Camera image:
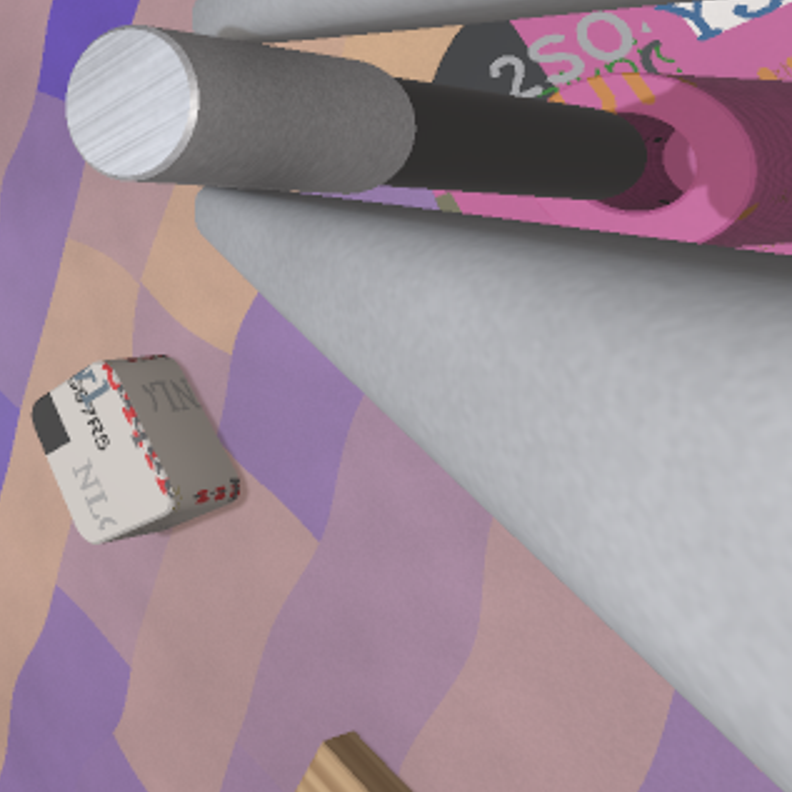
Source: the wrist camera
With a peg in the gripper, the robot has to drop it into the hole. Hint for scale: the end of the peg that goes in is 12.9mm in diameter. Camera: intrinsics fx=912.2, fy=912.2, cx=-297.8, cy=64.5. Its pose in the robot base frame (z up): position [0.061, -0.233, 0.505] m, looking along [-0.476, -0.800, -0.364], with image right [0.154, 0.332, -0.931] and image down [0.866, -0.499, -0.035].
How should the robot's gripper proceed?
Tilt the peg's rear end 3 deg down in the image and 4 deg away from the camera, pivoting on its tip. Move the peg 1.2 mm down in the image. Then guide it straight in.
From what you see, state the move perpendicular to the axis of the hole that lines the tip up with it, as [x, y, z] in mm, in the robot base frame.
[1.0, -0.5, 0.0]
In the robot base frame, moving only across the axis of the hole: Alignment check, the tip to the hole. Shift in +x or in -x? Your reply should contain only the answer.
+x
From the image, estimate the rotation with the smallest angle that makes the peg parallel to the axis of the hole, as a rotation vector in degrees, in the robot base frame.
[5, 1, 0]
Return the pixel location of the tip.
(584, 153)
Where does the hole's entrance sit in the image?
(626, 161)
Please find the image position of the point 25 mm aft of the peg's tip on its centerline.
(486, 142)
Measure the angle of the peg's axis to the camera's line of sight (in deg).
21 deg
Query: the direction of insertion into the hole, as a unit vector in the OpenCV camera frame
[0.93, 0.03, 0.36]
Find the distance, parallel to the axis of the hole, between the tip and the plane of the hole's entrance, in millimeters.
10.4 mm
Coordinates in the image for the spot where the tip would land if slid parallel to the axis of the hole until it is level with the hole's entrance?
(625, 153)
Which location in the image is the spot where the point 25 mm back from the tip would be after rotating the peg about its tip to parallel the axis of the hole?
(472, 153)
